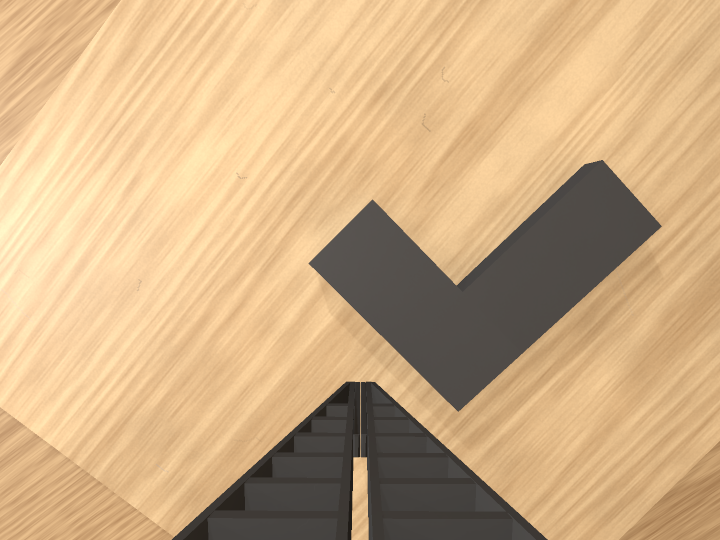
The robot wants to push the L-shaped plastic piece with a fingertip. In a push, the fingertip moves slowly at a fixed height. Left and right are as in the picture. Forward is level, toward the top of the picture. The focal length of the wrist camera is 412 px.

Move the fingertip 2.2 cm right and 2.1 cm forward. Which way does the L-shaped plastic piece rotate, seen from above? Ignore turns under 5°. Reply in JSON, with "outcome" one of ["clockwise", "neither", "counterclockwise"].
{"outcome": "neither"}
